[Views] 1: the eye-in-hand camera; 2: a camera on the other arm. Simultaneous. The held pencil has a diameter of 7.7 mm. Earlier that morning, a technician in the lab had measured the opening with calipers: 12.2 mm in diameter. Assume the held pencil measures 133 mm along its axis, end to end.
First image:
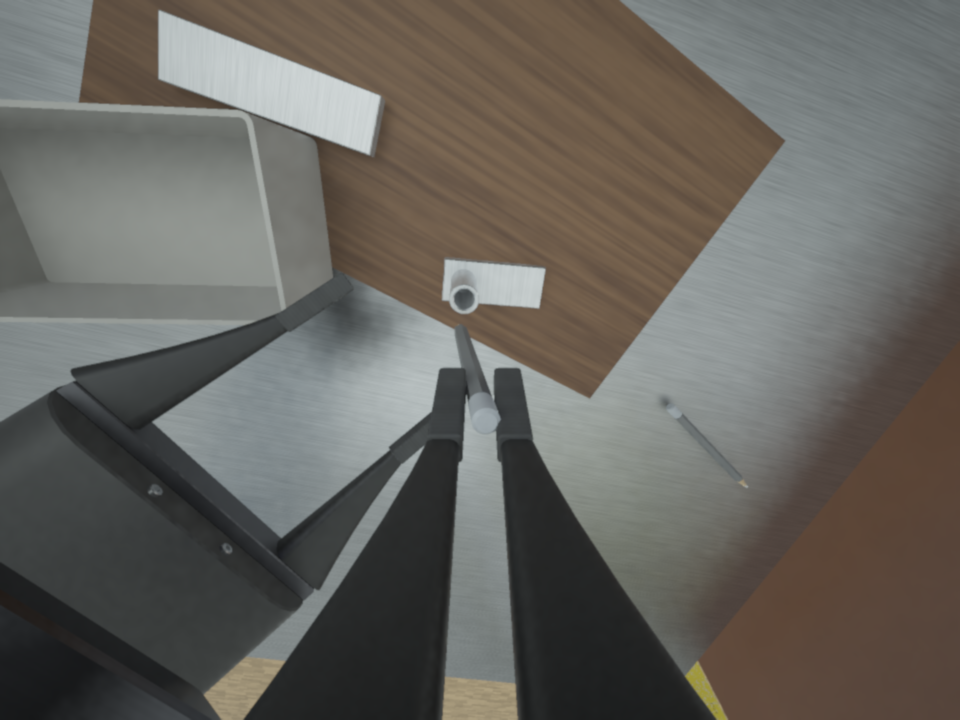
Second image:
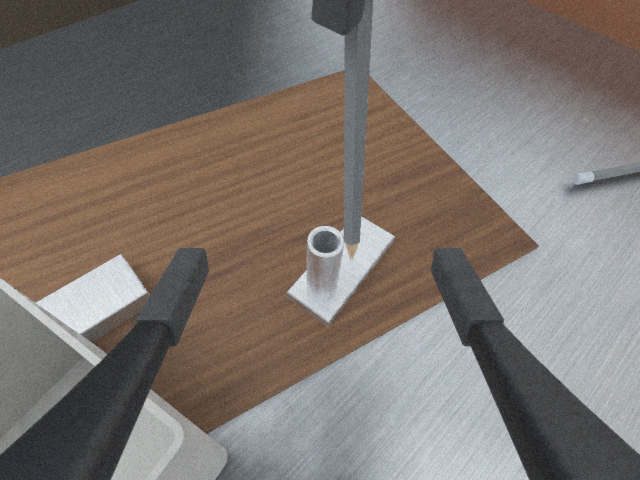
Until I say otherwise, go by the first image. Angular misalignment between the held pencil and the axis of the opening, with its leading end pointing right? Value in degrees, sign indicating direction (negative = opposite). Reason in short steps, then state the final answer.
Leading end at [458, 324]
50 mm back along its center line: [464, 345]
If it were straight, that would be at [458, 358]
The difference has a component of 6.1 px right
At about 2.12 px/mm, that's 6.1 / 2.12 = 2.9 mm
Its back end leans asin(2.9 / 50) = 3° that way, so its leading end points left
So: -3
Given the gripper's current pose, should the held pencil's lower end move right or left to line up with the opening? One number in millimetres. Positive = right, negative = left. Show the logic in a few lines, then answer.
Leading end at [458, 324], opening at [464, 299]
Gap along the axis ≈ 0.2 mm
Pushed straight in, it lands at [458, 324]
Its miss has a component of 6.0 px left
Scale that way ≈ 1.7 px/mm
Offset = 6.0 / 1.7 = 3.5 mm
So: +3.5
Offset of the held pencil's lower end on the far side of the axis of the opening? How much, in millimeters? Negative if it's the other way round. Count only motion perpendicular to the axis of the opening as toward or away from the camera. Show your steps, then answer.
The first image: leading end at [458, 324], opening at [464, 299]
The second image: leading end at [351, 261], opening at [325, 240]
Let g be the gap along the axis, d the offset away from the first image's camera, and s the offset to the right in the first image
s ≈ -3.5 mm
In the first image it looks 14.8 mm out along the axis: 0.25 g + 0.97 d + 0.03 s = 14.8
In the second image it looks -8.3 mm out along the axis: 0.54 g - 0.38 d + 0.75 s = -8.3
Solving: g = 0.3 mm, d = 15.3 mm
So: +15.3
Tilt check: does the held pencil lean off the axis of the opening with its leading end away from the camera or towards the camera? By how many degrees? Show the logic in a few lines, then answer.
If it were straight, the held pencil would be seen about 18° from end-on
It's seen about 11° from end-on
Its back end leans 18 - 11 = 7° towards the camera, so its leading end points away from the camera
So: Away, 7 degrees
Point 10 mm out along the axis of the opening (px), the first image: [464, 304]
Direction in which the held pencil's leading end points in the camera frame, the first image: [-0.11, -0.28, 0.95]
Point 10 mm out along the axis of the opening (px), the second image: [326, 228]
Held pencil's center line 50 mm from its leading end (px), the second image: [353, 176]
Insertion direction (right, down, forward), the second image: [-0.03, 0.54, 0.84]
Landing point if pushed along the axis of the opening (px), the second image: [351, 261]
